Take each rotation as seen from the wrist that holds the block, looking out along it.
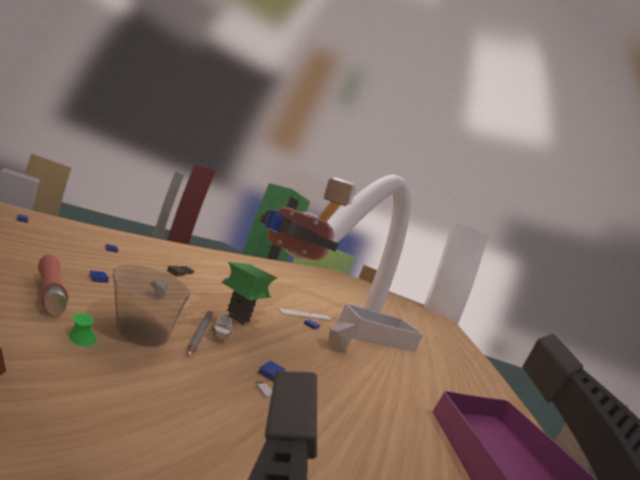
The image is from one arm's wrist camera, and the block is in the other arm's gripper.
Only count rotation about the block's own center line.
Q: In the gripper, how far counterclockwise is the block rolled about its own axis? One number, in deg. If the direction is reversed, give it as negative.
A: -8
